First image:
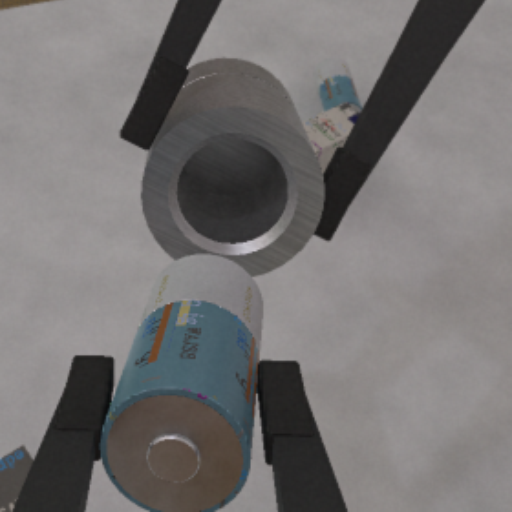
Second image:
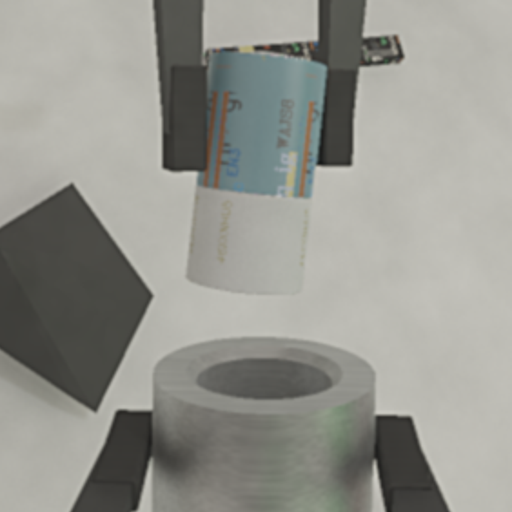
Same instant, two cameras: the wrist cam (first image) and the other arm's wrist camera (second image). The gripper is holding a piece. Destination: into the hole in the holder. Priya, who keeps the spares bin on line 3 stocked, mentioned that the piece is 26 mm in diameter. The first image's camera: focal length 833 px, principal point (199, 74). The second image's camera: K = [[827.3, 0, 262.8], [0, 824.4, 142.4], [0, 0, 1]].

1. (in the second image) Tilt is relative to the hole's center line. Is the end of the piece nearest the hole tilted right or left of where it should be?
left
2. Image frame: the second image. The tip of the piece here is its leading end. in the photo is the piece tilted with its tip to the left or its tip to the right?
left
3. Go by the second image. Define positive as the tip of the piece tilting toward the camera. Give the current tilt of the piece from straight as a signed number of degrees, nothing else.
4
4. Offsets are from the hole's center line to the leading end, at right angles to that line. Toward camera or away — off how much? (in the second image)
23 mm away from the camera.
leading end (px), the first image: (206, 305)
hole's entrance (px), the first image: (232, 195)
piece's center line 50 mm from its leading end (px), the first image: (174, 455)
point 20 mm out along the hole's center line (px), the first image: (236, 228)
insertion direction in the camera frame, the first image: [0.00, -0.22, 0.98]
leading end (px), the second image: (243, 284)
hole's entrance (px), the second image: (264, 370)
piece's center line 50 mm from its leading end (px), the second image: (268, 60)
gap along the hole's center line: 11 mm
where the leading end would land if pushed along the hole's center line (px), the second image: (242, 334)
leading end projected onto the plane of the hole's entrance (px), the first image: (206, 282)
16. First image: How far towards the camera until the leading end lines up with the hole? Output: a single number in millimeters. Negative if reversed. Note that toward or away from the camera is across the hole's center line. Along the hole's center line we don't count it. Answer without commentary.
+22
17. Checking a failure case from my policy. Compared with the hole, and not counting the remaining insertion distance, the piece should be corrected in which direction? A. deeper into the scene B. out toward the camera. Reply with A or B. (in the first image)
B
